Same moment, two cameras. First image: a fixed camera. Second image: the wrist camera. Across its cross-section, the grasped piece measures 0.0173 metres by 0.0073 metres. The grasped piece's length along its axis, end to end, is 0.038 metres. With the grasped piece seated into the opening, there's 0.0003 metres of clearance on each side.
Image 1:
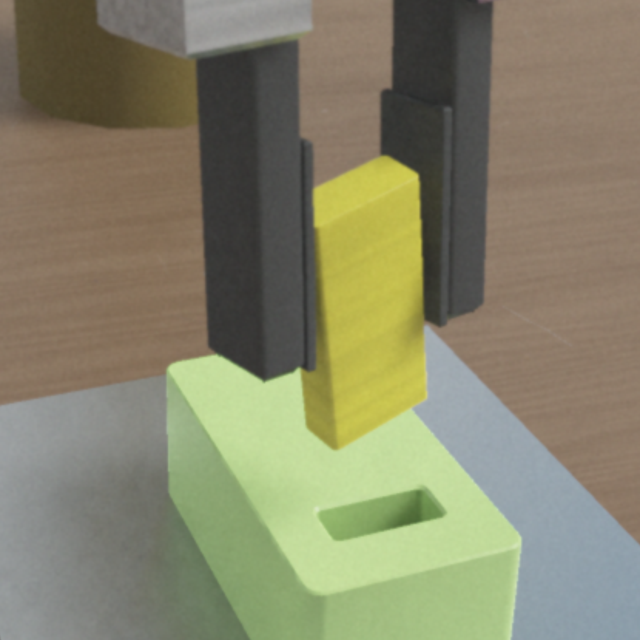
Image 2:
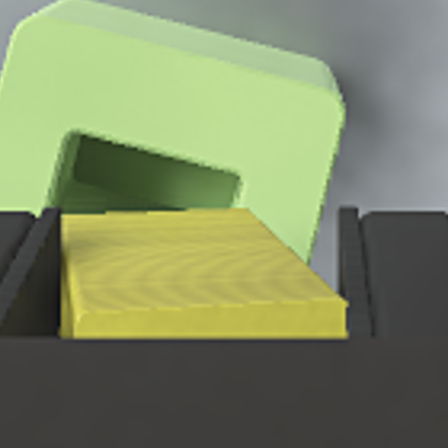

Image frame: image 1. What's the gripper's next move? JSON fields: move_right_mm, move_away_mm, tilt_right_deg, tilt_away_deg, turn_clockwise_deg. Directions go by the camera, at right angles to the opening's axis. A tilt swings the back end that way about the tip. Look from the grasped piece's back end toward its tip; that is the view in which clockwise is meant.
{"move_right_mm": 2.7, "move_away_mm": 0.1, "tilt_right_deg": 5, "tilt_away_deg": 9, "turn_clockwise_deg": 14}
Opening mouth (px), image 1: (379, 511)
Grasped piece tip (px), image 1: (366, 412)
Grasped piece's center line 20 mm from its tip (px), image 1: (358, 300)
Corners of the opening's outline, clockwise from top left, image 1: (313, 509), (422, 484), (446, 514), (335, 540)
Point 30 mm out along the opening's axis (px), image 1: (389, 336)
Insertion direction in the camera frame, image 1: [-0.01, 0.89, 0.46]
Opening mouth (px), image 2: (146, 194)
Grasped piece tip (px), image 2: (154, 254)
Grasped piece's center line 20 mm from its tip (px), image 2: (181, 304)
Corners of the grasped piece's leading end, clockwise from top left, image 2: (55, 215), (252, 207), (252, 293), (53, 303)
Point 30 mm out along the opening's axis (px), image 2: (116, 273)
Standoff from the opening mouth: 17 mm
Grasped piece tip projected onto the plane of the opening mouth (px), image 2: (167, 211)
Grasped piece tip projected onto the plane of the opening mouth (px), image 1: (361, 511)

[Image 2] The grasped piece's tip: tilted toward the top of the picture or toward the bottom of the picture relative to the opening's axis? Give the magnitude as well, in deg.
3° down

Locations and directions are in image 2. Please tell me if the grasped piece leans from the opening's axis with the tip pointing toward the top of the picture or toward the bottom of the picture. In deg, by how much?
3° down
